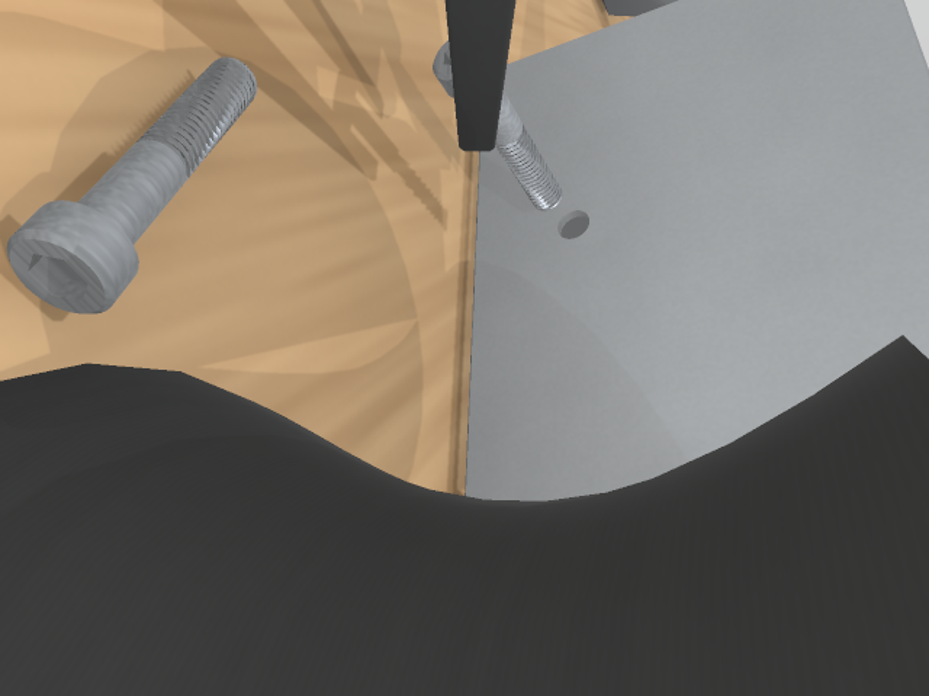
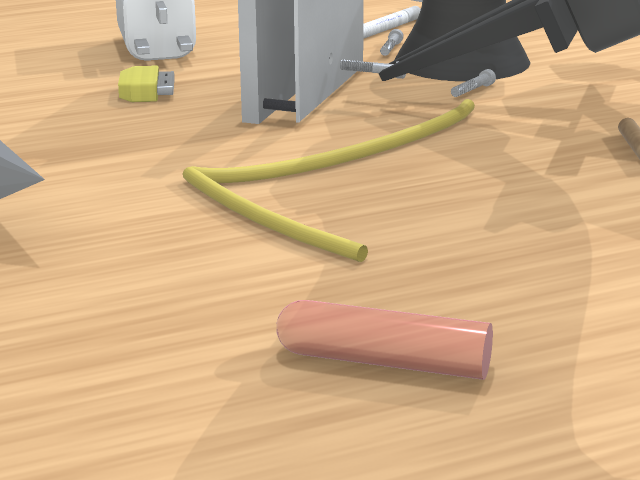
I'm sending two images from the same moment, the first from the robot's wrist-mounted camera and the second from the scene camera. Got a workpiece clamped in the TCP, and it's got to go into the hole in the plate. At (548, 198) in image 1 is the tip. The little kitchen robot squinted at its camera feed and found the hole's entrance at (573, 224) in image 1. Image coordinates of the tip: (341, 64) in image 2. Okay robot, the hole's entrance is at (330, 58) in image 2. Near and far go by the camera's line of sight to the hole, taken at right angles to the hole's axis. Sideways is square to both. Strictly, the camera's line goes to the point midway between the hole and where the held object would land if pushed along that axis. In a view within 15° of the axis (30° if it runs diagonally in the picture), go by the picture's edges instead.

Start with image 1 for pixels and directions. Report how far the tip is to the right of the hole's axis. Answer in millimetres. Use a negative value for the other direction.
-1
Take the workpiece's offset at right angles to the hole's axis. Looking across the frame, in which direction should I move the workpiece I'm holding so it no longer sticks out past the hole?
To the right.
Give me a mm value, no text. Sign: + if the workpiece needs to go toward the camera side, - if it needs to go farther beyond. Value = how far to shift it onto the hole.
2
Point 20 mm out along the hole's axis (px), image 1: (525, 144)
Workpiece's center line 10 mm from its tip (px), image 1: (523, 158)
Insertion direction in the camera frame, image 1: [0.45, 0.43, 0.78]
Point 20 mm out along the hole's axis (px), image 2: (371, 62)
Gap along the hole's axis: 6 mm
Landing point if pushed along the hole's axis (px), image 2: (329, 63)
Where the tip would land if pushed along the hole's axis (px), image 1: (561, 219)
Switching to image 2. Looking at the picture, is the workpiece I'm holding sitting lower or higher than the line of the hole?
lower
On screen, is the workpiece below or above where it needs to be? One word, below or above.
below
